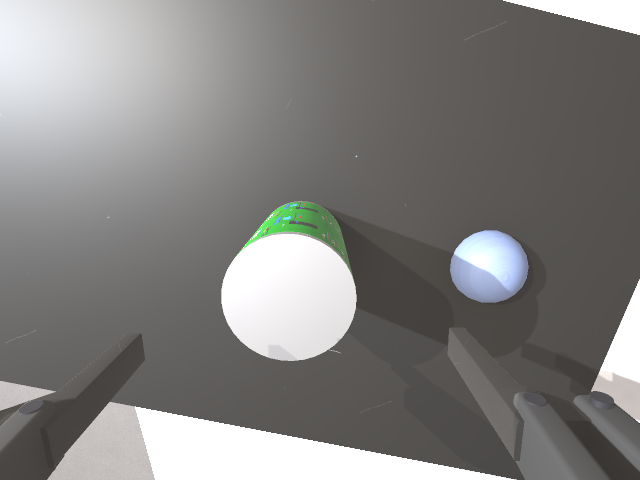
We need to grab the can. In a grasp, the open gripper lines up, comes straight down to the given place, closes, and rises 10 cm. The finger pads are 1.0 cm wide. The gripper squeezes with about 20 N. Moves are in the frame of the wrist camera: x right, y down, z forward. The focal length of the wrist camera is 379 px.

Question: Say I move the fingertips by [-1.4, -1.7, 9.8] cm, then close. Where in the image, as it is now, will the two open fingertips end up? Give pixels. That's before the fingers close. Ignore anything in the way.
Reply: [195, 272] and [368, 268]

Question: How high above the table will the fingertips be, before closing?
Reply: 7.8 cm

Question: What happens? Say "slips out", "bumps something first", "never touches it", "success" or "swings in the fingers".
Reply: success

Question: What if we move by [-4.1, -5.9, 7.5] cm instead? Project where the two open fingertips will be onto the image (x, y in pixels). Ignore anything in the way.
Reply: [132, 198] and [325, 194]

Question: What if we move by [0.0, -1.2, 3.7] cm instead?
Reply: [182, 296] and [419, 292]

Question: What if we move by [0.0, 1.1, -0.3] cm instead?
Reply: [139, 383] and [451, 378]

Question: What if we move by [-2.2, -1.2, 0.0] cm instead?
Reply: [79, 311] and [383, 305]
